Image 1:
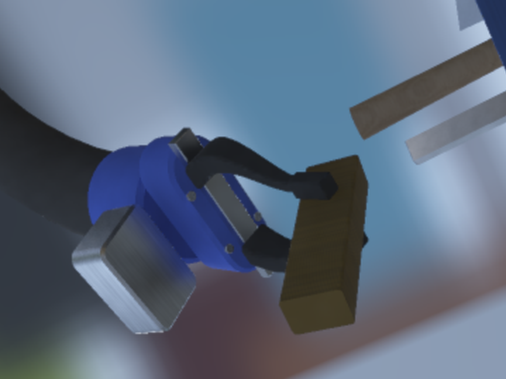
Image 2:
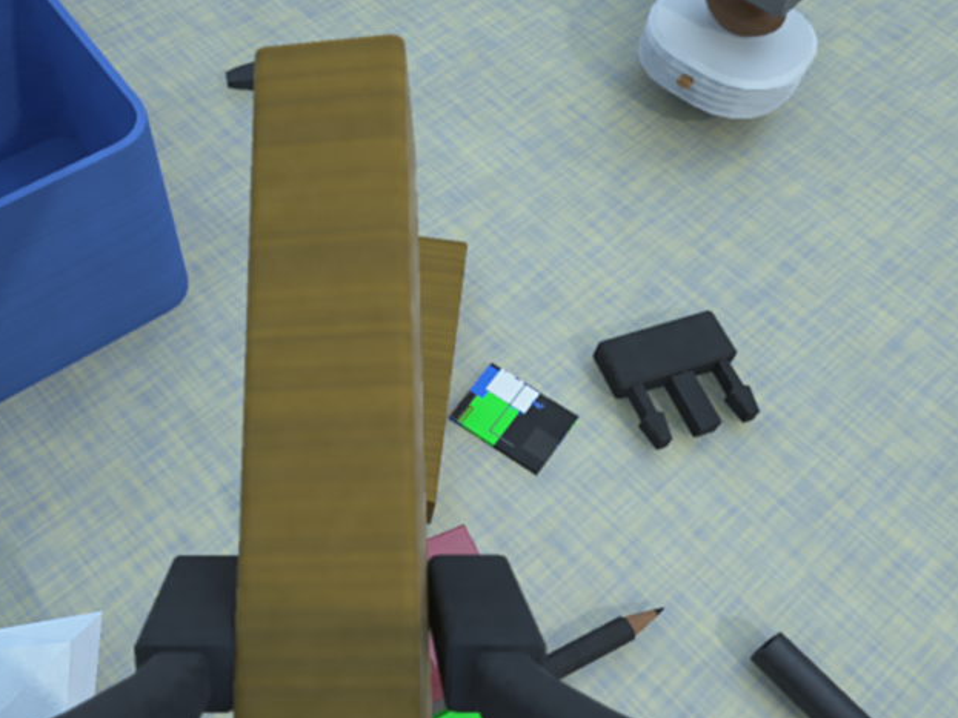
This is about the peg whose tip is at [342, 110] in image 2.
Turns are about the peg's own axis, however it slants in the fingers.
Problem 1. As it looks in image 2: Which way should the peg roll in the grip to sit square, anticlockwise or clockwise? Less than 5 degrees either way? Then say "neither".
clockwise

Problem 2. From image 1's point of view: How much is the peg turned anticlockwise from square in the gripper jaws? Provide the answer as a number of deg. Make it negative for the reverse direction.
-8
